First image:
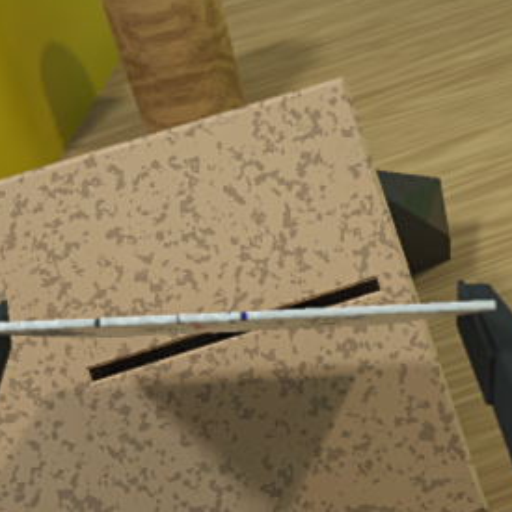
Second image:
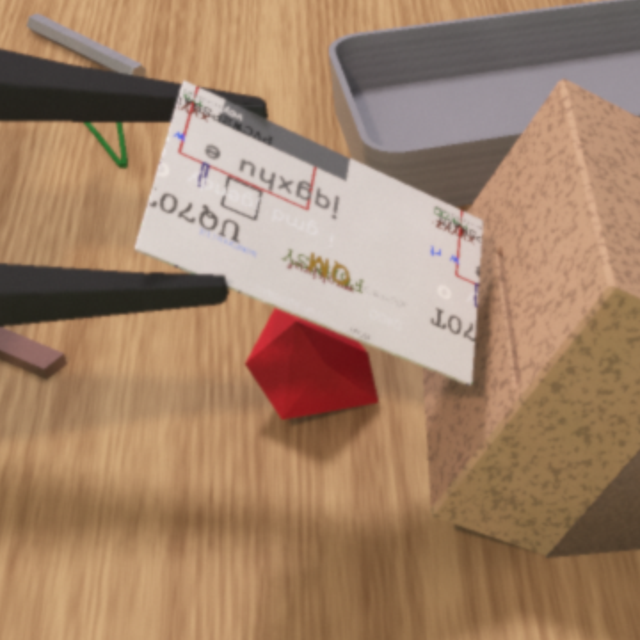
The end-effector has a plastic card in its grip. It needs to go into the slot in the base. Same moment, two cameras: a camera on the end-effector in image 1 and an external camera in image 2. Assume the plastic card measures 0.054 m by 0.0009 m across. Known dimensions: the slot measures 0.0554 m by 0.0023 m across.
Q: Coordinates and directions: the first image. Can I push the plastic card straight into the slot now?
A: Not yet. Twist the plastic card 15° counterclockwise, as seen from its rear end. Then push it straight in.
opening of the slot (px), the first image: [236, 329]
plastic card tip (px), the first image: [235, 329]
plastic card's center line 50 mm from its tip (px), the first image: [235, 323]
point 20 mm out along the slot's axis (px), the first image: [235, 330]
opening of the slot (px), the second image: [507, 312]
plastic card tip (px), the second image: [477, 299]
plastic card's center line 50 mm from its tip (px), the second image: [301, 222]
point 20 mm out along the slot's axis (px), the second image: [440, 284]
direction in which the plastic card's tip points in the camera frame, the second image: [0.82, 0.38, 0.44]
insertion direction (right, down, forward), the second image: [0.83, 0.37, 0.42]
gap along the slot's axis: 9.2 mm
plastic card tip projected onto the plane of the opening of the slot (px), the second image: [507, 312]
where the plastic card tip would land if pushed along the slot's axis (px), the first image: [235, 328]
